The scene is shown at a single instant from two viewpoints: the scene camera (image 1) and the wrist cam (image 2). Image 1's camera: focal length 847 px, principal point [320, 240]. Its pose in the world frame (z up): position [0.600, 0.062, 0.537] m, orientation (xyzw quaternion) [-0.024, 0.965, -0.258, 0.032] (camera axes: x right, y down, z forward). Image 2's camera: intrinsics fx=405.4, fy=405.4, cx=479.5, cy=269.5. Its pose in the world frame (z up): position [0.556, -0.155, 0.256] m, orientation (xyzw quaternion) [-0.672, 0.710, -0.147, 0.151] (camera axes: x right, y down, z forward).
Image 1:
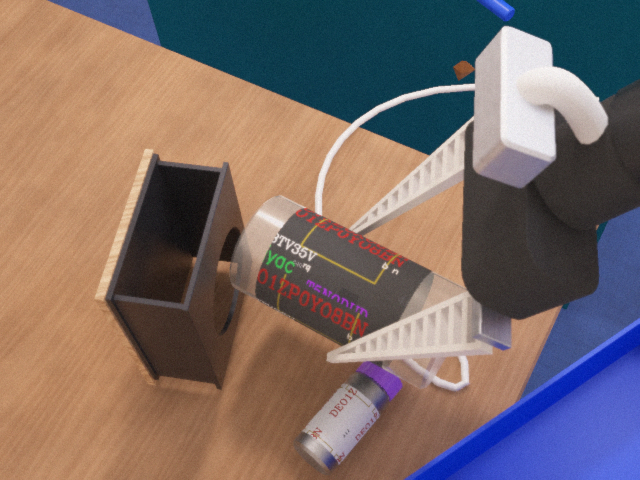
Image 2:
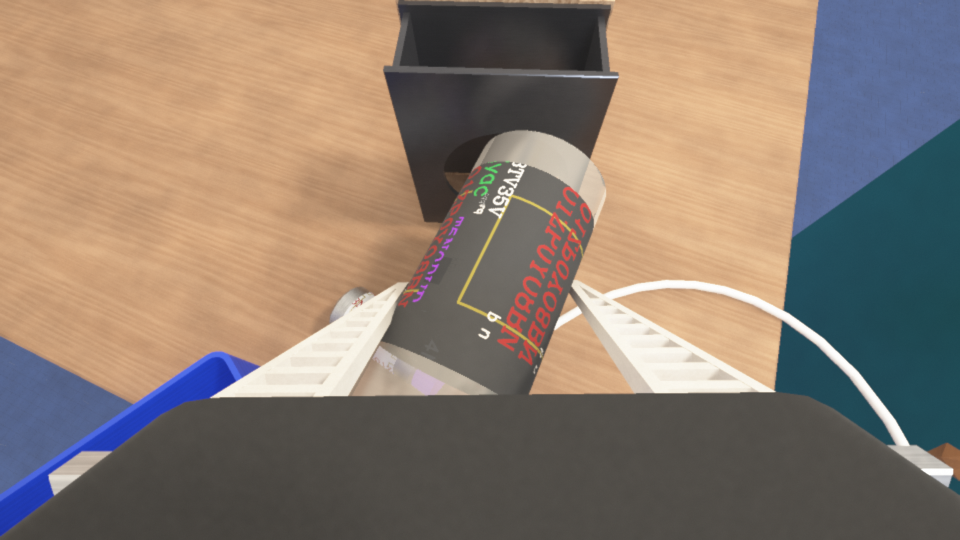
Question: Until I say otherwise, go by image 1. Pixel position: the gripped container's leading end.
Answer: [256, 240]
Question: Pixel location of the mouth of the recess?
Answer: [228, 281]
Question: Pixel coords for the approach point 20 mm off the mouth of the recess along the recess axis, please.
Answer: [260, 285]
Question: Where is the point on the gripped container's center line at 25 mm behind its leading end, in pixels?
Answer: [292, 259]
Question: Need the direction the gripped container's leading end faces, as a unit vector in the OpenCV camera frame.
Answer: [-0.86, -0.44, 0.27]
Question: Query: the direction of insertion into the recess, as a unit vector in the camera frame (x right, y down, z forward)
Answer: [-0.98, -0.12, 0.13]
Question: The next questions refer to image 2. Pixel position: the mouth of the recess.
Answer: [505, 177]
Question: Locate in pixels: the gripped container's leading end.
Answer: [542, 177]
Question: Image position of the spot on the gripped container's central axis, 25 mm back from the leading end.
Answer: [523, 218]
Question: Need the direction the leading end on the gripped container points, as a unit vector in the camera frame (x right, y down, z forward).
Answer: [0.41, -0.84, 0.35]
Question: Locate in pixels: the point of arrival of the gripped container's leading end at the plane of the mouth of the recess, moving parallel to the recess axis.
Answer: [542, 149]
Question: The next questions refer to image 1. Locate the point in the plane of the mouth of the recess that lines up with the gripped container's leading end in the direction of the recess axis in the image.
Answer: [229, 237]
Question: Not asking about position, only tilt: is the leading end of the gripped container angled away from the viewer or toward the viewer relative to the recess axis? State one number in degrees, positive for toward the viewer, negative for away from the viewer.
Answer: -9
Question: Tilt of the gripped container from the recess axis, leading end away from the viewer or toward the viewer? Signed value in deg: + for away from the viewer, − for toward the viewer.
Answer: 9
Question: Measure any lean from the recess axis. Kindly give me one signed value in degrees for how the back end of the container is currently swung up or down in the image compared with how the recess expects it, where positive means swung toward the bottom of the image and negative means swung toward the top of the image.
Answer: +19°
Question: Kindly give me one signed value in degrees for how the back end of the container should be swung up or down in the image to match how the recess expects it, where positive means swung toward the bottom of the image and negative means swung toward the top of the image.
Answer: -19°
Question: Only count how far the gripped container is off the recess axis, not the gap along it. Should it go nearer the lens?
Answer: No
